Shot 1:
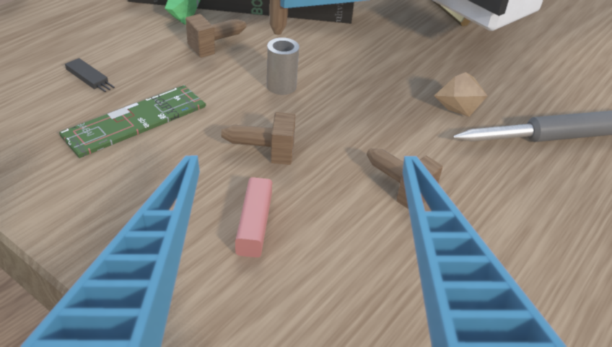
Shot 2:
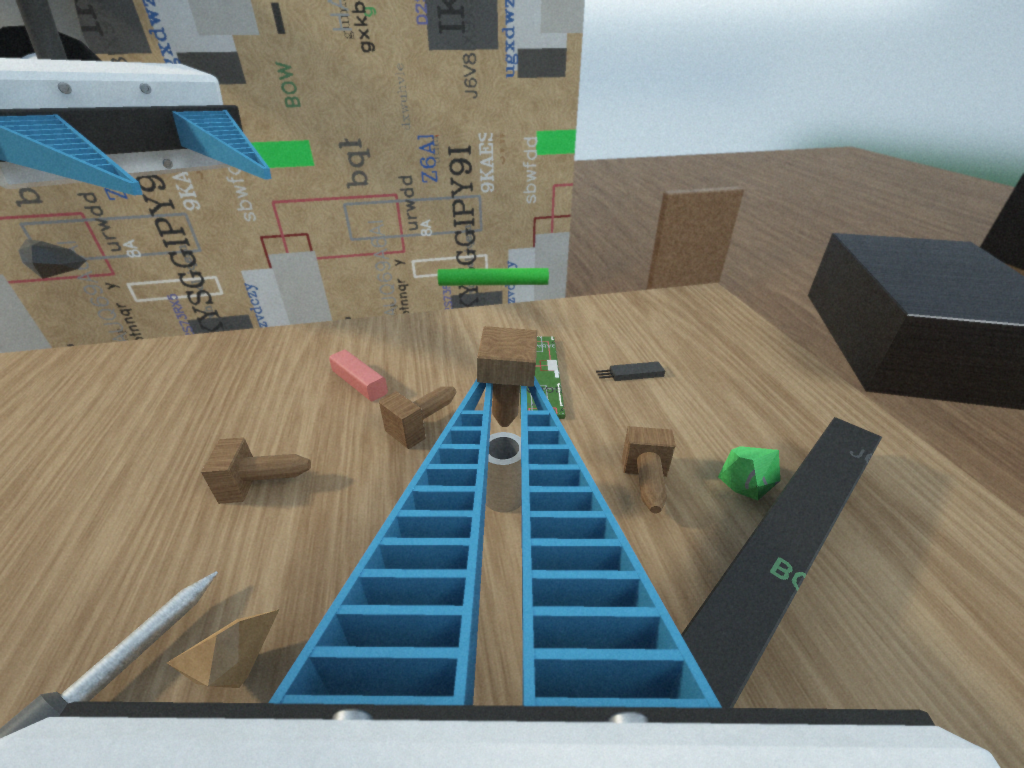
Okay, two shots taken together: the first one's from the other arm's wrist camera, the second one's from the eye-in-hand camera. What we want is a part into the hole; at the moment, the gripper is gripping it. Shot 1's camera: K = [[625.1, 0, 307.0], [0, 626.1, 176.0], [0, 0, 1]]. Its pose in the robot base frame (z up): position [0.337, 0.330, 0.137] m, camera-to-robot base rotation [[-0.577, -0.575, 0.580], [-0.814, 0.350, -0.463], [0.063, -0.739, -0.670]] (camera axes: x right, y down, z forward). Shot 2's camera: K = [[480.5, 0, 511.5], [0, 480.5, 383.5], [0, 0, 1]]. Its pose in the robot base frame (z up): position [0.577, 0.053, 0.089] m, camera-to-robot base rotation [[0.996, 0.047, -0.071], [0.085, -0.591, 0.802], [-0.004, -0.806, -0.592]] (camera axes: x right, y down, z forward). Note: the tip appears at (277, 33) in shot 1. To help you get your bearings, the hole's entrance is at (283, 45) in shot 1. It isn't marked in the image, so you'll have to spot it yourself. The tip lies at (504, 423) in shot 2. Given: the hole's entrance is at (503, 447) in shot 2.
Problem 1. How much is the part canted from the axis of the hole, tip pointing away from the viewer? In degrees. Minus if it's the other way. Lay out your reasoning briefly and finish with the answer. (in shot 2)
Tip at (504, 423)
30 mm back along its center line: (508, 350)
If it were straight, that would be at (503, 347)
The difference has a component of 2.7 px toward the viewer
At about 1.79 px/mm, that's 2.7 / 1.79 = 1.5 mm
Its rear end leans asin(1.5 / 30) = 3° that way, so its tip points away from the viewer
=> 3
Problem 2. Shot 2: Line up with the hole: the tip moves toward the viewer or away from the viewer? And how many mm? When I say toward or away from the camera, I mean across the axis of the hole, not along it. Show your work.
Shot 2: tip at (504, 423), hole at (503, 447)
Shot 1: tip at (277, 33), hole at (283, 45)
Let g be the gap along the axis, d the offset away from shot 2's camera, and s the offset to the right in shot 2
s ≈ 0.6 mm
In shot 2 it looks 8.2 mm out along the axis: 0.72 g + 0.69 d = 8.2
In shot 1 it looks 5.9 mm out along the axis: 0.86 g - 0.34 d + 0.38 s = 5.9
Solving: g = 8.0 mm, d = 3.5 mm
=> toward, 3.5 mm
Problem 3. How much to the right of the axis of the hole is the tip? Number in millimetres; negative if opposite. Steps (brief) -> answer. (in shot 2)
Tip at (504, 423), hole at (503, 447)
Gap along the axis ≈ 8.0 mm
Pushed straight in, it lands at (504, 440)
Its miss has a component of 1.8 px to the right
Scale that way ≈ 2.91 px/mm
Offset = 1.8 / 2.91 = 0.6 mm
=> 0.6
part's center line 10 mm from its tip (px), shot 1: (278, 13)
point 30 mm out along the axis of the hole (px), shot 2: (501, 376)
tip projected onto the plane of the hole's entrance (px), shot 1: (277, 47)
